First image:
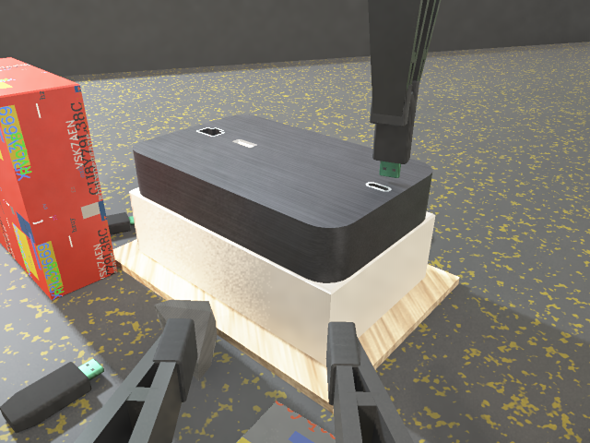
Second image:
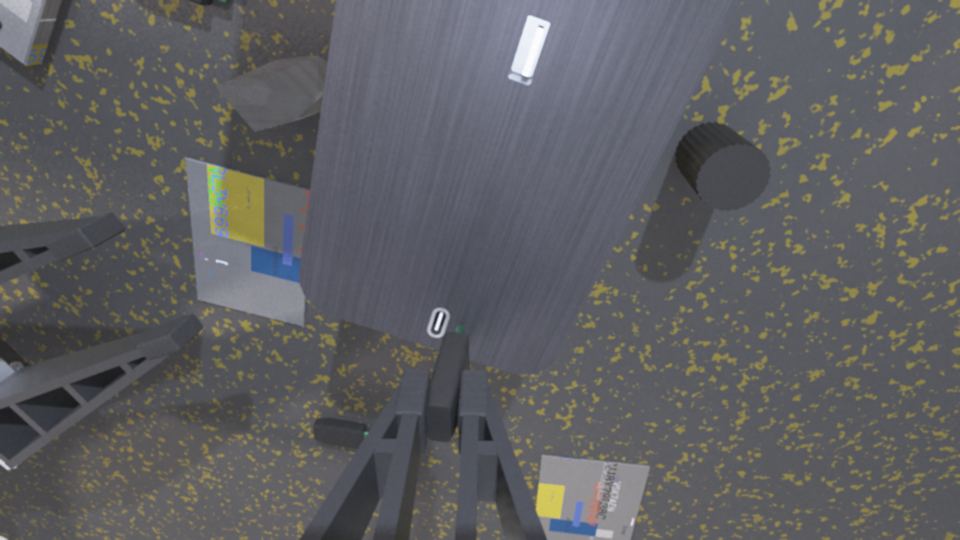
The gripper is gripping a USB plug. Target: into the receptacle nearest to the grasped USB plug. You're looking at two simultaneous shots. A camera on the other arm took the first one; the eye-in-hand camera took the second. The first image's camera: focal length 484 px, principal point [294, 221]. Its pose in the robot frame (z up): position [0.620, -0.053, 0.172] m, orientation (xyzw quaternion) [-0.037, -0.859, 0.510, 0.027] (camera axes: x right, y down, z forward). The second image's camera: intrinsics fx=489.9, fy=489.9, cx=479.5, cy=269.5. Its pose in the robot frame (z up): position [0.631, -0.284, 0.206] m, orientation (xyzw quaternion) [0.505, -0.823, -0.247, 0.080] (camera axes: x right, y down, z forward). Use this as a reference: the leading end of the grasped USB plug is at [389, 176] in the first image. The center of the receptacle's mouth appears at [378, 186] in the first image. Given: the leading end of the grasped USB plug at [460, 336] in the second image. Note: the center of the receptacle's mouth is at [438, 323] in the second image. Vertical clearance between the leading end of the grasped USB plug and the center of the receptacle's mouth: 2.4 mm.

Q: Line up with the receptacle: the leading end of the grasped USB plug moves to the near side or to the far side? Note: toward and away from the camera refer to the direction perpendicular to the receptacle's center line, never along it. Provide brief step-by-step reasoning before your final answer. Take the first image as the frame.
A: The first image: tip at [389, 176], receptacle at [378, 186]
The second image: tip at [460, 336], receptacle at [438, 323]
Let g be the gap along the axis, d the offset away from the first image's camera, and s the offset to the right in the first image
s ≈ 3.8 mm
In the first image it looks 4.6 mm out along the axis: 0.91 g + 0.41 d = 4.6
In the second image it looks 7.2 mm across the axis (right is positive): 0.87 d + 0.49 s = 7.2
Solving: g = 2.3 mm, d = 6.1 mm
Final answer: Near side
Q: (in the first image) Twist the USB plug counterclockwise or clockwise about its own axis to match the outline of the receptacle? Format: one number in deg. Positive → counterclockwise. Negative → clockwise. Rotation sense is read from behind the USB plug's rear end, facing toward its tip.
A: -17
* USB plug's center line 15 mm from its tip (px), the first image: [392, 139]
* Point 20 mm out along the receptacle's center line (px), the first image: [383, 137]
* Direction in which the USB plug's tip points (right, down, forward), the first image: [0.00, 0.88, 0.47]
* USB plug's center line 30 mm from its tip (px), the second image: [441, 413]
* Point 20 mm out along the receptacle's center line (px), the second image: [423, 369]
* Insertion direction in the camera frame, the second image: [0.12, -0.49, 0.86]
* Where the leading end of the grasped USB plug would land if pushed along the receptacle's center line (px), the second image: [461, 331]
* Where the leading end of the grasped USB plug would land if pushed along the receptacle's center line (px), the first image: [388, 181]
